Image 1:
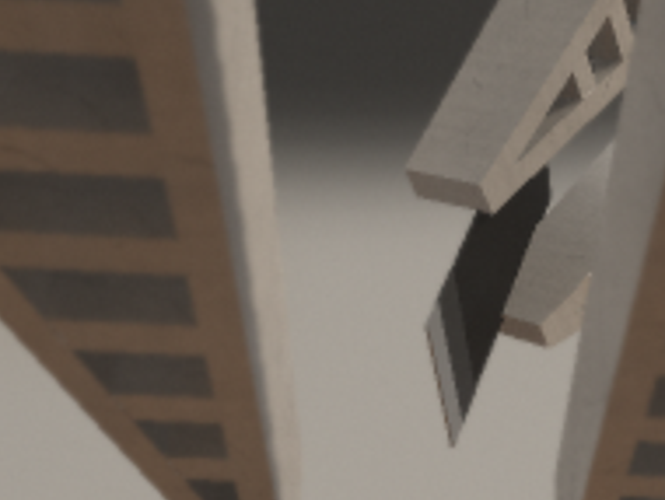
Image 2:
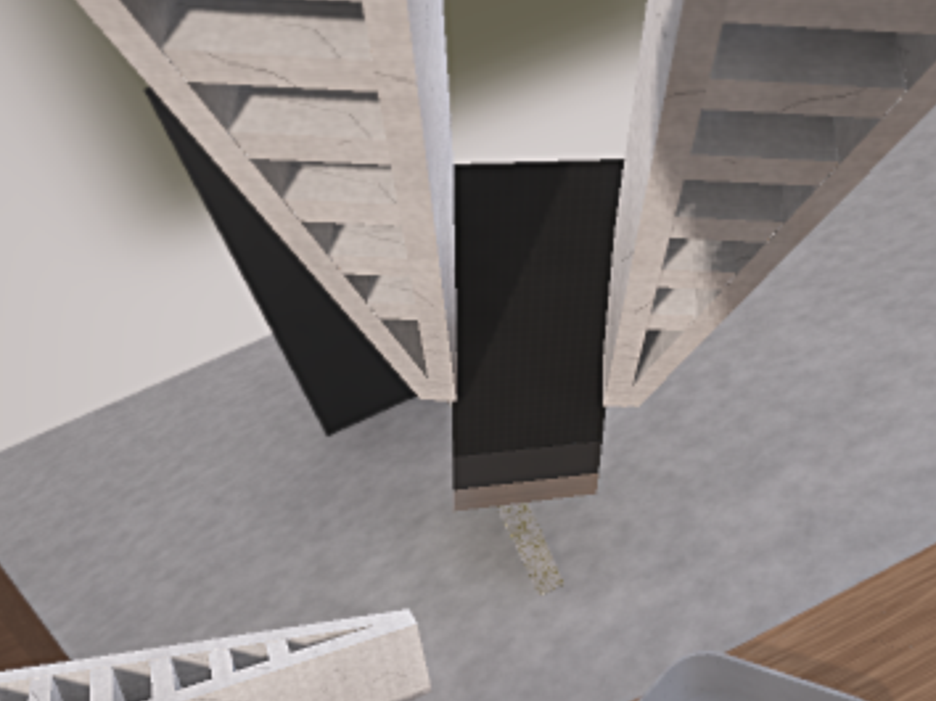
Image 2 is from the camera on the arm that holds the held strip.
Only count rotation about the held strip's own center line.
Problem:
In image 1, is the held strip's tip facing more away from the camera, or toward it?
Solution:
toward
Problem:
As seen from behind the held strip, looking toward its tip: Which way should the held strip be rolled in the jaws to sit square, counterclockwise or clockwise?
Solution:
clockwise
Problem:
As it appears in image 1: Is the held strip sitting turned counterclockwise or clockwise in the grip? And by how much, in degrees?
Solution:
clockwise, 13°
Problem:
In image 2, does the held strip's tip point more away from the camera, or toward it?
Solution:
away
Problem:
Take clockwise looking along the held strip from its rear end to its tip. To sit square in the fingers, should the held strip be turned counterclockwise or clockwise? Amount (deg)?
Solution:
clockwise, 13°
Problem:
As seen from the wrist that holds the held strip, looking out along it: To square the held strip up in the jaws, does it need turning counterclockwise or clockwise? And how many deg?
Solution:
clockwise, 13°
